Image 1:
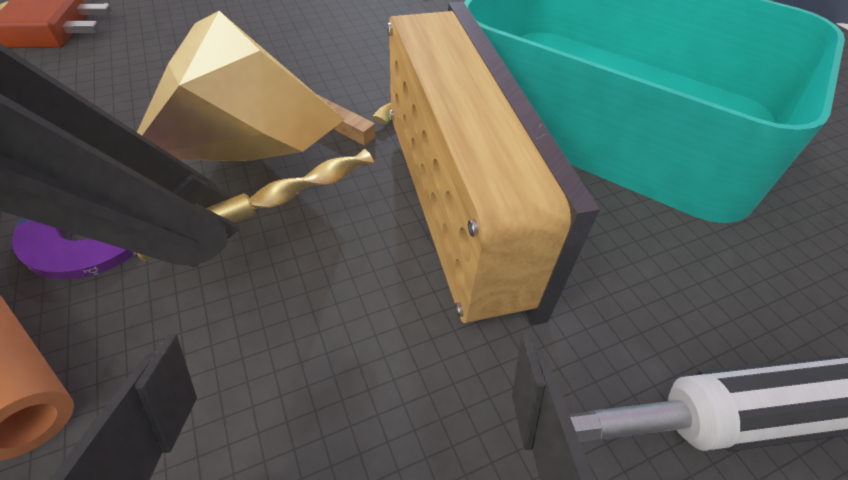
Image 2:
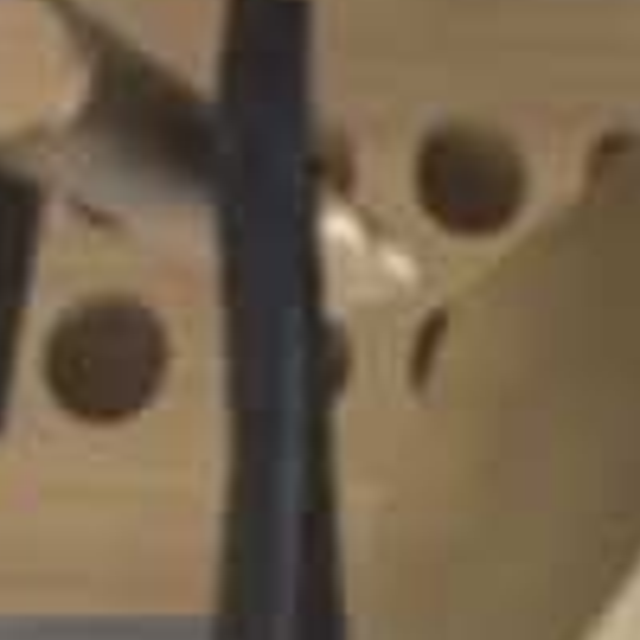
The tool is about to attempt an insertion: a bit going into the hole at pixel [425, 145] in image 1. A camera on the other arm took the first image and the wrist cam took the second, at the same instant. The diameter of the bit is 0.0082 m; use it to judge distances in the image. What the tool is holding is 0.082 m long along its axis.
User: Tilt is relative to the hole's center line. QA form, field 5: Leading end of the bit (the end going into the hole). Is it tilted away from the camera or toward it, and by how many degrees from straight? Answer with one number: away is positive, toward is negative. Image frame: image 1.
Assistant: 13°
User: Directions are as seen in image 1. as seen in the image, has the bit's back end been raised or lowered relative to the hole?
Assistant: it's been lowered.
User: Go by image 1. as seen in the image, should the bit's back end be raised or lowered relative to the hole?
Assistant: it should be raised.
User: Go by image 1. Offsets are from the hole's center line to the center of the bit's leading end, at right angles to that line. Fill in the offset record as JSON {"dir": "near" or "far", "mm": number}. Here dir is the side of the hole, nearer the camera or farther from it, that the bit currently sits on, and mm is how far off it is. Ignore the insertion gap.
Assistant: {"dir": "far", "mm": 6.7}
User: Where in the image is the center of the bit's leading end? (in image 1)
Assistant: x=368, y=156
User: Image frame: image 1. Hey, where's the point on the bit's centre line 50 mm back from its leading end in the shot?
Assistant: x=237, y=209
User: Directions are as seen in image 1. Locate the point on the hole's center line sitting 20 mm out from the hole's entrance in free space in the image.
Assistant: x=371, y=152
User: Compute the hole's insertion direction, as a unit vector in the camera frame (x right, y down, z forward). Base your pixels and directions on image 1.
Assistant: [0.97, -0.17, 0.18]
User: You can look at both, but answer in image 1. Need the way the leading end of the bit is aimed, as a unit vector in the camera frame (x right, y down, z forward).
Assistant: [0.84, -0.41, 0.34]
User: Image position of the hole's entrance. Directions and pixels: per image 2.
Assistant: x=290, y=360
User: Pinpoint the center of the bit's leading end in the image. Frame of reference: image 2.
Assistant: x=366, y=276
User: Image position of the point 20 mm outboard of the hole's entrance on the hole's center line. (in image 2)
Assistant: x=310, y=346
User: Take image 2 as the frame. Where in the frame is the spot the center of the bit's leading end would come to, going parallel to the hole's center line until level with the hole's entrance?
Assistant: x=340, y=296
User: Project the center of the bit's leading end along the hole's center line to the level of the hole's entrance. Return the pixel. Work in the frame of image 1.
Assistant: x=422, y=149
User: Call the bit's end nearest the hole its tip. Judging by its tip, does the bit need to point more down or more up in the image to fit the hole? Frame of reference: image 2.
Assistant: up
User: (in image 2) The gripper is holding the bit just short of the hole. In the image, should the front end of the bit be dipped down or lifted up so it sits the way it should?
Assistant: up
